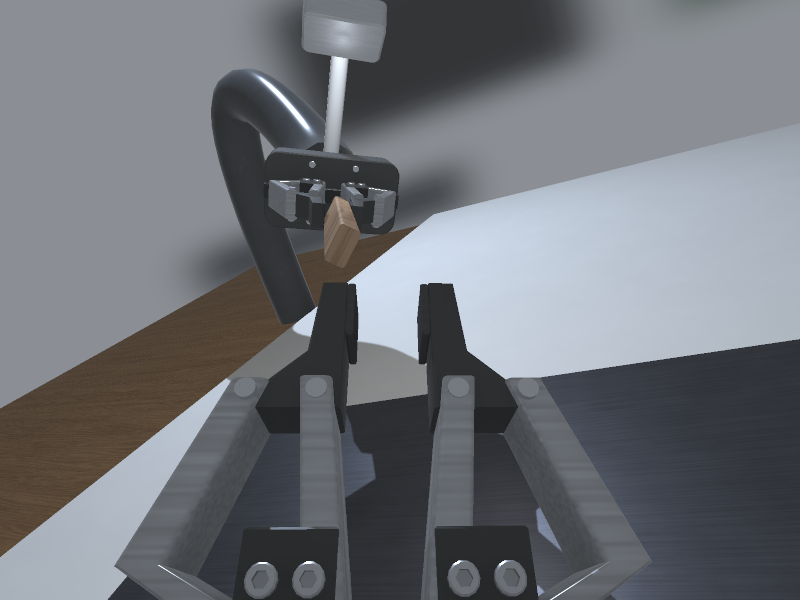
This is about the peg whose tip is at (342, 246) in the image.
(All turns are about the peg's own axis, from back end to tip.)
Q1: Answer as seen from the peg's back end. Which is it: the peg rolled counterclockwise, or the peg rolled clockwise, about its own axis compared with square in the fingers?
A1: Counterclockwise
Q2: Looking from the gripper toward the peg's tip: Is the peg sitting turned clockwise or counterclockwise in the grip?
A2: Counterclockwise
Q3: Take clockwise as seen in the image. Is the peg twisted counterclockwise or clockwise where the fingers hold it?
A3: Clockwise
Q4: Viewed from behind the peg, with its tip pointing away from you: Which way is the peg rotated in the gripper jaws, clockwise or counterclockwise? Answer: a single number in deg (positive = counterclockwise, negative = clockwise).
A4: 22
